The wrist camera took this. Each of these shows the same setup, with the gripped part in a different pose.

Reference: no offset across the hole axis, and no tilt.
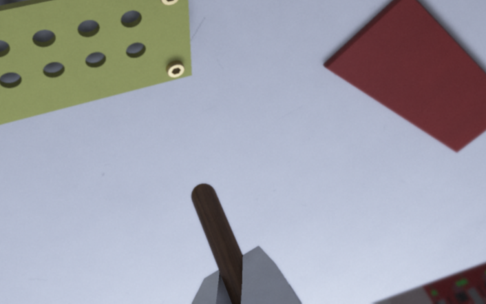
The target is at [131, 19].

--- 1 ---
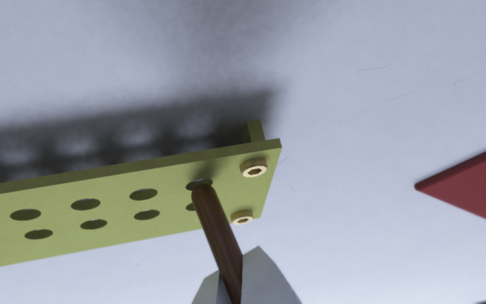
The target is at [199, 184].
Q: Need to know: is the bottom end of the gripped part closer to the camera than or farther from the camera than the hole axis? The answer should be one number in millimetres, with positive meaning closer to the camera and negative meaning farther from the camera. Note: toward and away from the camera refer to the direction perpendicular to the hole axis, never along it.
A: 0.0
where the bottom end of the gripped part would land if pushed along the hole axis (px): [199, 184]

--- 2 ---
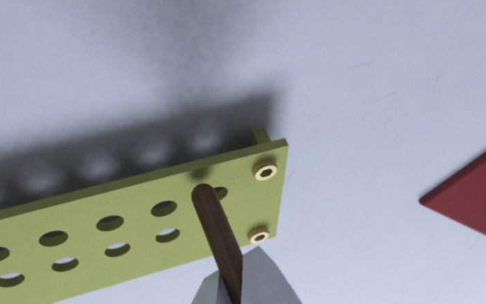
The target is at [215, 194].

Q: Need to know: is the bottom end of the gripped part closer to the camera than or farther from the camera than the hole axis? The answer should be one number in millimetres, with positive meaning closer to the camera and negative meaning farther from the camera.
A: +7.2
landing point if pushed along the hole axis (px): [198, 181]

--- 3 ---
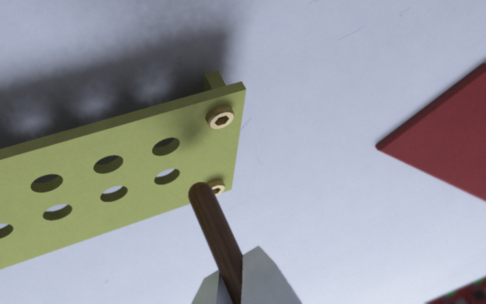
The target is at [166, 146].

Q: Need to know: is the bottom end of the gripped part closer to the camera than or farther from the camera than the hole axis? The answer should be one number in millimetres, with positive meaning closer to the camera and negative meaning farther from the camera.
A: -8.4
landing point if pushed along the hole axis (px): [186, 160]

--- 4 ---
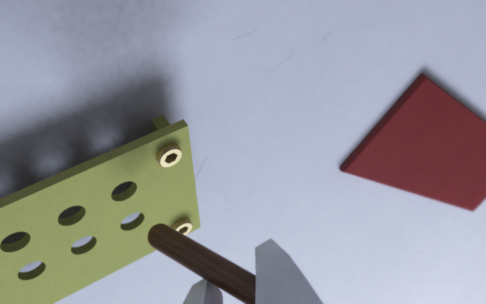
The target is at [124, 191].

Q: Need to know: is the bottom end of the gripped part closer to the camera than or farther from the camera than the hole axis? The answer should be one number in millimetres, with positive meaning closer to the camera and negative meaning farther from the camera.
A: -3.3
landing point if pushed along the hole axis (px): [132, 197]

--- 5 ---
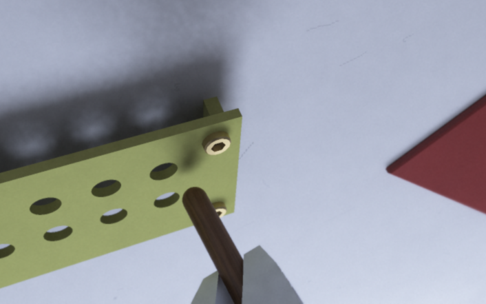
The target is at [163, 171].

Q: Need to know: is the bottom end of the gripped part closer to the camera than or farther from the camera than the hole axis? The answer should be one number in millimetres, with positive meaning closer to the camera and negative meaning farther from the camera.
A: -5.5
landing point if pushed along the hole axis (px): [185, 178]
